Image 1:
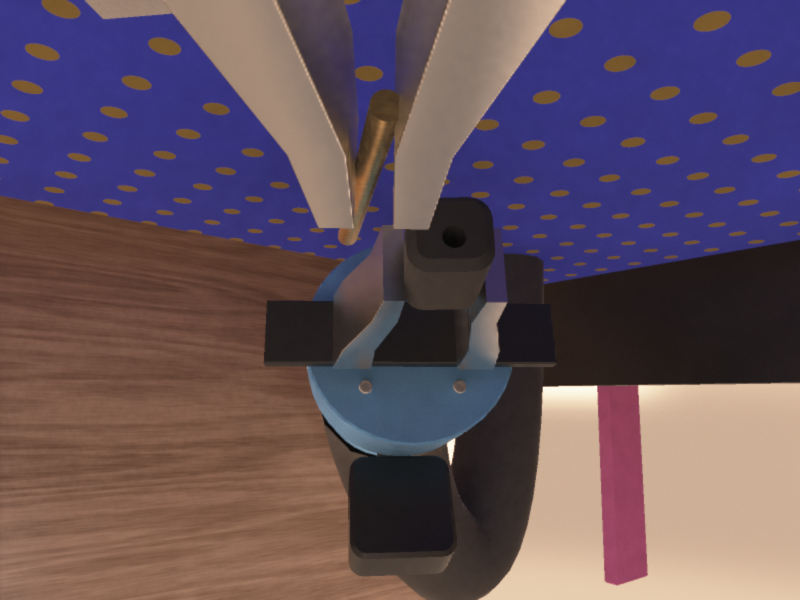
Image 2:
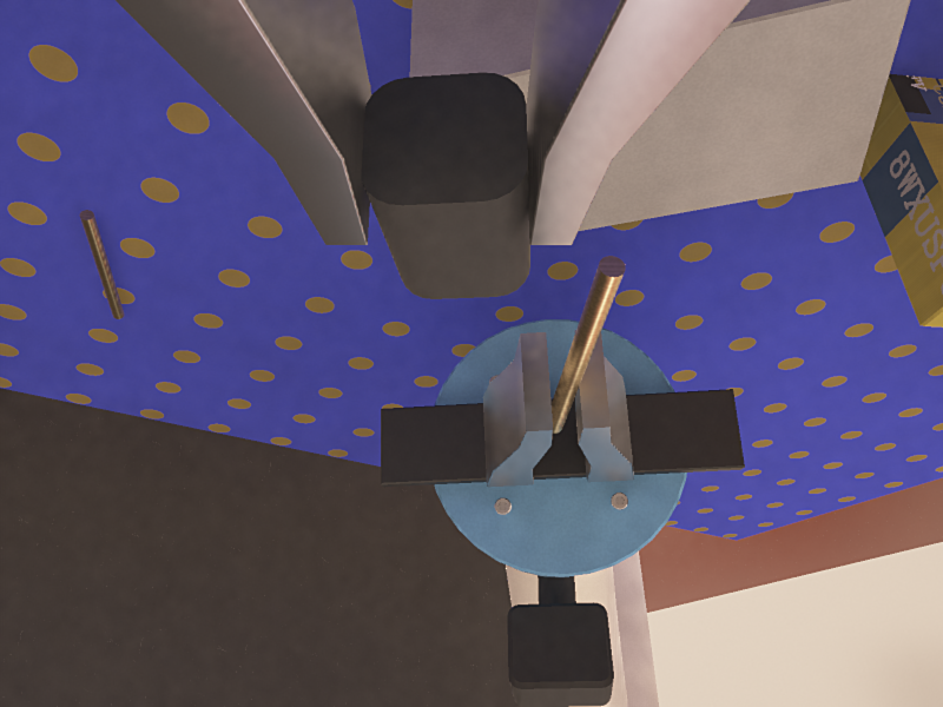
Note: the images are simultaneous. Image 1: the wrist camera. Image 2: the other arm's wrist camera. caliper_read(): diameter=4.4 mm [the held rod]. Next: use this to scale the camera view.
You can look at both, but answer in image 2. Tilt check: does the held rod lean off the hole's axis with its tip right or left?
Right

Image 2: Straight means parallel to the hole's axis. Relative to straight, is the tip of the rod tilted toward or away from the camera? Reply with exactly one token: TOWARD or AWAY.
AWAY

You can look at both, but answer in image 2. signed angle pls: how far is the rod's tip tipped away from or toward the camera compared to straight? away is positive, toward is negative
+10°
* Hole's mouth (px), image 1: (454, 236)
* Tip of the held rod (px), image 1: (347, 235)
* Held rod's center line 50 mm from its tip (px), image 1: (375, 143)
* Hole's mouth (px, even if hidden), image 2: (461, 260)
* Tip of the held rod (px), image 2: (612, 266)
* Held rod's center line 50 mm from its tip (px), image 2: (561, 403)
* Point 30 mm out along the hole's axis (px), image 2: (476, 330)
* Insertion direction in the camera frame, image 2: [-0.09, -0.35, -0.93]
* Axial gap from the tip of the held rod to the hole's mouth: 3 mm
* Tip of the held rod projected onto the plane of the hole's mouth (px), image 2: (613, 258)
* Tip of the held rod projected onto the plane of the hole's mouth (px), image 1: (348, 241)
